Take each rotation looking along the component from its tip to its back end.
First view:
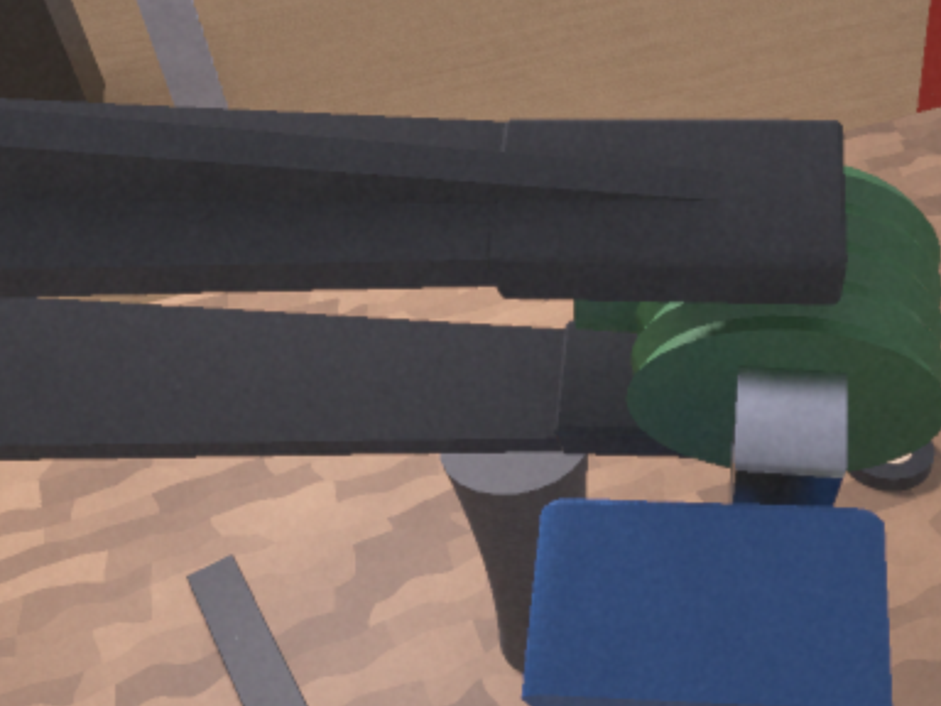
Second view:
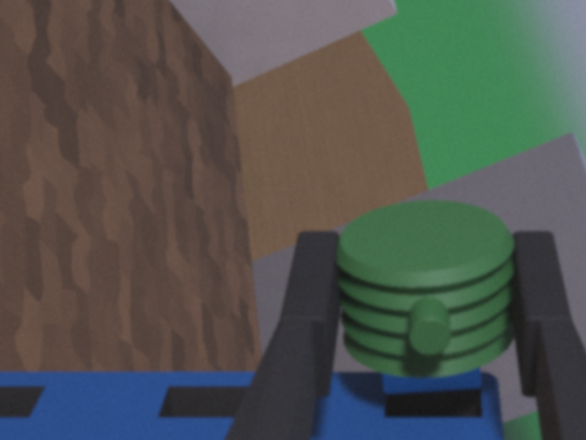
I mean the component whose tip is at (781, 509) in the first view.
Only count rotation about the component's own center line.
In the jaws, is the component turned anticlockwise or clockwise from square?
clockwise
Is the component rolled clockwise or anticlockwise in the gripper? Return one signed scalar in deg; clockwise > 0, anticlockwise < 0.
2
